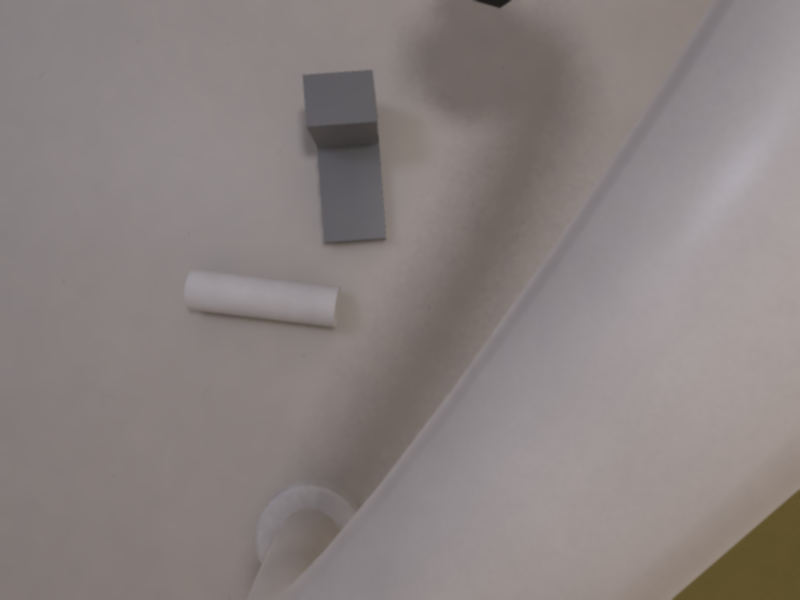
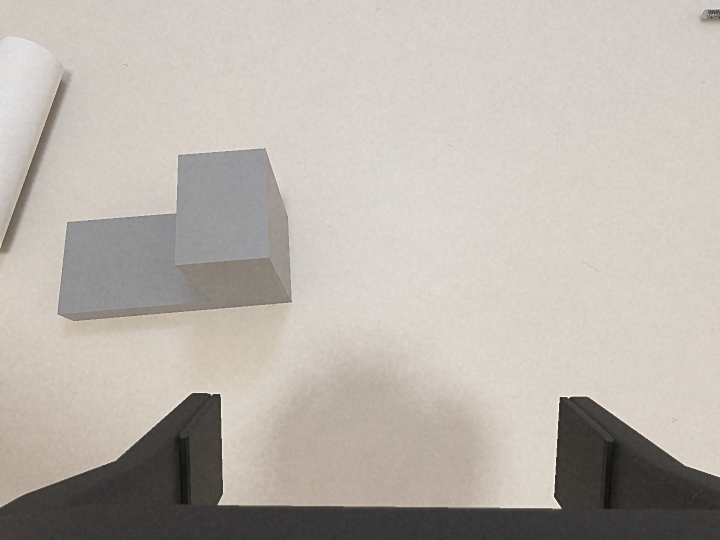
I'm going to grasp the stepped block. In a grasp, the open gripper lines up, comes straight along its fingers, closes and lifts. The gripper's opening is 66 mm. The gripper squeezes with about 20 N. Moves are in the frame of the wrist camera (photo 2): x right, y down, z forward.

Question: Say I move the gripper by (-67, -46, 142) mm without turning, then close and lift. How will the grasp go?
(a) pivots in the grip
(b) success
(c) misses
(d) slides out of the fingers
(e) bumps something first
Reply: b

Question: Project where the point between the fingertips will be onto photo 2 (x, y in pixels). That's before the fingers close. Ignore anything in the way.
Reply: (234, 246)

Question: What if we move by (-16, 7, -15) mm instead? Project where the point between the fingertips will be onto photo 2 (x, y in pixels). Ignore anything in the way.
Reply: (299, 520)

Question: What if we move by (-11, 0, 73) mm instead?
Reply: (345, 370)
